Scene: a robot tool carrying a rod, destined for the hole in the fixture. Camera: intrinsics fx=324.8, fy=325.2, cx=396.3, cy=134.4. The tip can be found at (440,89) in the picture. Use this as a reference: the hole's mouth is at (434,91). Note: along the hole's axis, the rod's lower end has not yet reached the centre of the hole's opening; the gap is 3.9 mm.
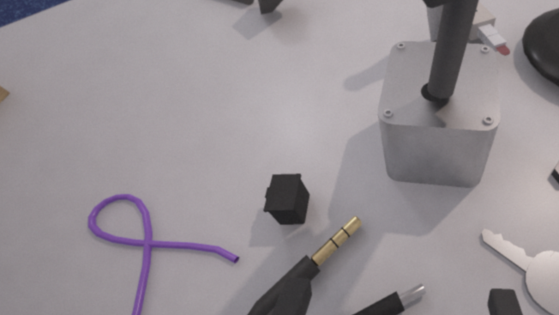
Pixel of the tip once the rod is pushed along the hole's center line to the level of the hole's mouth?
(440,95)

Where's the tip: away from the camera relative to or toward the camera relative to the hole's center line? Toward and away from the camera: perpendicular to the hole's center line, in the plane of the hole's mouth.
toward

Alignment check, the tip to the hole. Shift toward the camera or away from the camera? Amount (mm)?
3 mm away

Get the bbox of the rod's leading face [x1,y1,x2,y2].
[427, 81, 453, 98]

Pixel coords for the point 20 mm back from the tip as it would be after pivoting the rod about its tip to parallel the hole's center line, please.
(443,55)

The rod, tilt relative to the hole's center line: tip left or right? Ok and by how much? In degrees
7° left

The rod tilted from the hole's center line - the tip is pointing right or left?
left

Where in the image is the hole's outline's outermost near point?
(434,101)

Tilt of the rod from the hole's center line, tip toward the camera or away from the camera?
toward

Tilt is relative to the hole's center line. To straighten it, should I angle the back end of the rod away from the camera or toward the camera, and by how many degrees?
Toward the camera, 8 degrees
